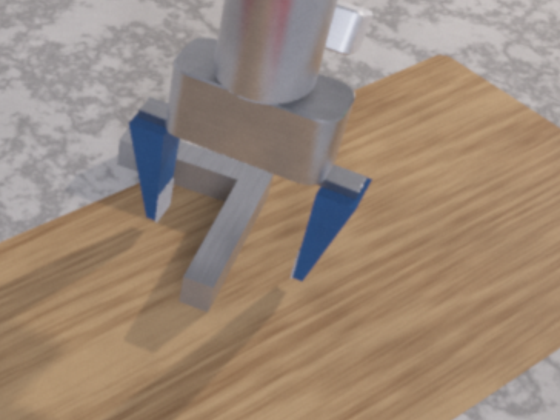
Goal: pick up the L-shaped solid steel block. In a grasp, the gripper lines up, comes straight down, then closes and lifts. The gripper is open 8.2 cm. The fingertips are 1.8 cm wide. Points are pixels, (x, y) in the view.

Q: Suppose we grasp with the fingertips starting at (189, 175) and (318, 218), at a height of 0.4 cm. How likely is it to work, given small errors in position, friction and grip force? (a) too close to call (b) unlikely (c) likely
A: b
